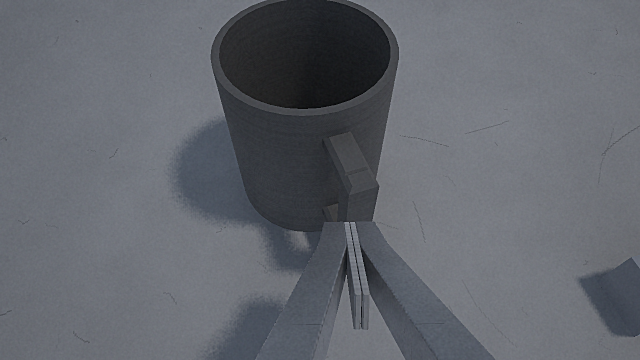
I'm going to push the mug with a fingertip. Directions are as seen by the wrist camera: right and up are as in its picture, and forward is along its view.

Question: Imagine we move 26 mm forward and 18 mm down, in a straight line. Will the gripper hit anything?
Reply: No.

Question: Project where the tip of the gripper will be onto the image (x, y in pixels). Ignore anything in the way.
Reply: (344, 272)

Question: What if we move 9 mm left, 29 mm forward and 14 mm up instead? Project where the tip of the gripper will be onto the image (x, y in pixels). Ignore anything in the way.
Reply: (320, 190)

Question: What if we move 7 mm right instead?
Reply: (368, 235)

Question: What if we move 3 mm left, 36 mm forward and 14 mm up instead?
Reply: (335, 190)

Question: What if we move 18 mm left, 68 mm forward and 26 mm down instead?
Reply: (304, 269)
